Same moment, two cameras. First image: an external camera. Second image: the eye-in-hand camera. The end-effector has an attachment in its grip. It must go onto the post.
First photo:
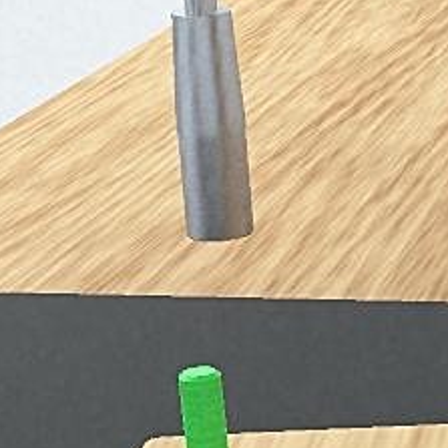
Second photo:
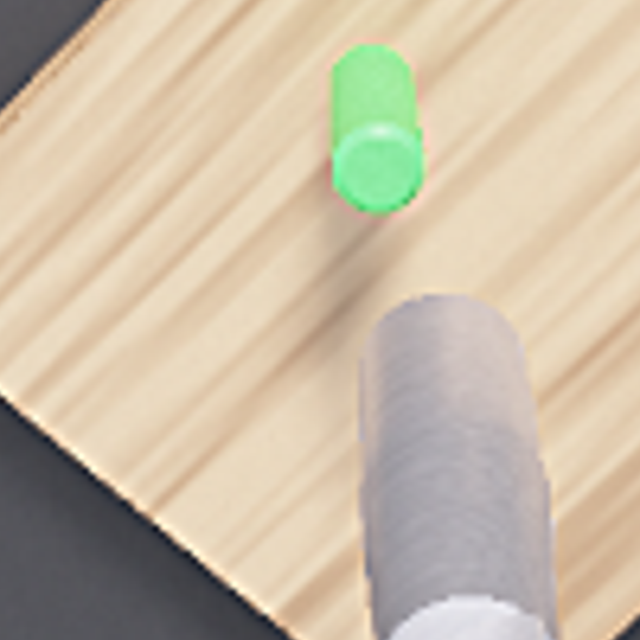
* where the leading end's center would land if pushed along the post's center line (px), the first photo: (235, 372)
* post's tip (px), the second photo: (379, 172)
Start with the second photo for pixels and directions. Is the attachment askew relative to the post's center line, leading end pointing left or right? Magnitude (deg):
1° right
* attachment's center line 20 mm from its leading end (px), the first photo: (210, 121)
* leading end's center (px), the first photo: (220, 232)
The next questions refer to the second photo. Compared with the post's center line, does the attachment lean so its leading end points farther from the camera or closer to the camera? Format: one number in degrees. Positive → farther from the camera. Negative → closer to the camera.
-3
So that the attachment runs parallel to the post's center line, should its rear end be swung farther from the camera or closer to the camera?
closer
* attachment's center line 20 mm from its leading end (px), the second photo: (454, 507)
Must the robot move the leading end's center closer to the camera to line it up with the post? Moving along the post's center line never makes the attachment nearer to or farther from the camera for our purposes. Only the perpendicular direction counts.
yes
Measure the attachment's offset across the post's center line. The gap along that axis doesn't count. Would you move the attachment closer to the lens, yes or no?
Yes
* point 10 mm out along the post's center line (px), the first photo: (193, 317)
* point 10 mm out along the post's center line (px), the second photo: (383, 214)
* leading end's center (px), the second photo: (442, 367)
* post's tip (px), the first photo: (199, 371)
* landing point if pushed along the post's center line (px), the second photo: (425, 243)
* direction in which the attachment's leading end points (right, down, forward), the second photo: [-0.02, -0.39, 0.92]
